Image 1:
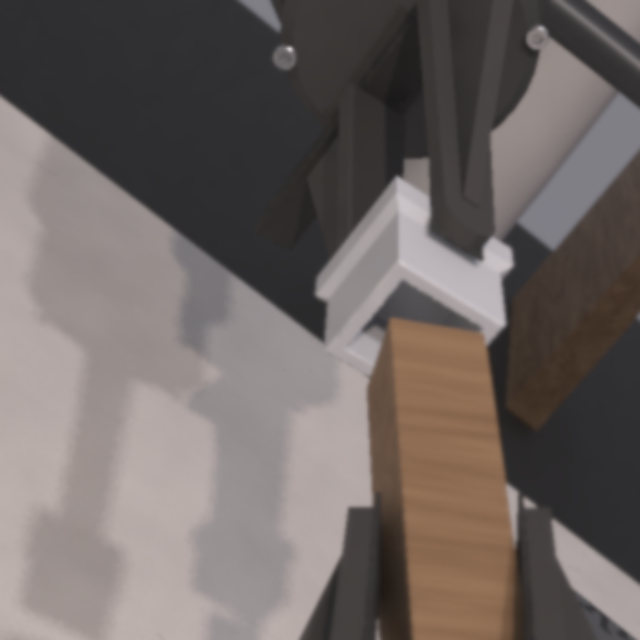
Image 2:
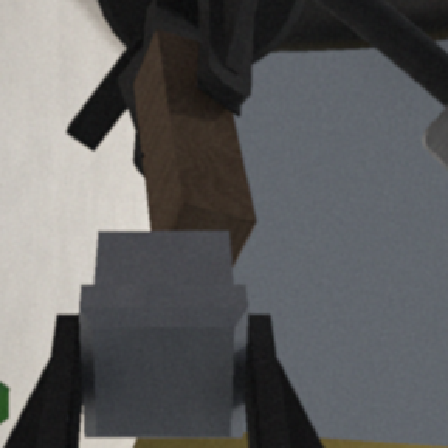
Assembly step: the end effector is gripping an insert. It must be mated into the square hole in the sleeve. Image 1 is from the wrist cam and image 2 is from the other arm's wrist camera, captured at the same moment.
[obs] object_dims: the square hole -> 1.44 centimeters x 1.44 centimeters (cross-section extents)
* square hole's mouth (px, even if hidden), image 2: (163, 283)
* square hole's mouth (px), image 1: (414, 339)
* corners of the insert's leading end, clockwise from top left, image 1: (392, 318), (480, 333), (454, 398), (370, 385)
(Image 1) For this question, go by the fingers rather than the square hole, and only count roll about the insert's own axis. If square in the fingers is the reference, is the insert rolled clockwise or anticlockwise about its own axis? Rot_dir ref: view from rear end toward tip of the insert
clockwise
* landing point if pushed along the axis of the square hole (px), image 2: (208, 301)
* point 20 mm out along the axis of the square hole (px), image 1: (415, 419)
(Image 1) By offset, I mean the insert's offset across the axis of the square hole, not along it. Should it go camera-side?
No.
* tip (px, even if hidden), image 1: (424, 359)
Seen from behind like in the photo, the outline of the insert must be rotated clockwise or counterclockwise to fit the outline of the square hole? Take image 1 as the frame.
clockwise
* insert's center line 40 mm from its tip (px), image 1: (446, 589)
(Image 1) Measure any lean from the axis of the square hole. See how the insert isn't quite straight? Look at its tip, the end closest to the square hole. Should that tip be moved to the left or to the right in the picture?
Right
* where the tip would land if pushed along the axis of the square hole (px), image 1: (423, 295)
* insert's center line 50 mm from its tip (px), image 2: (178, 82)
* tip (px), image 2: (205, 244)
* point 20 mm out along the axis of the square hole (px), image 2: (163, 215)
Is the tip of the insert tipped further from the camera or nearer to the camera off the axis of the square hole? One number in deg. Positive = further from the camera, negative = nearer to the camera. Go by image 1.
-8
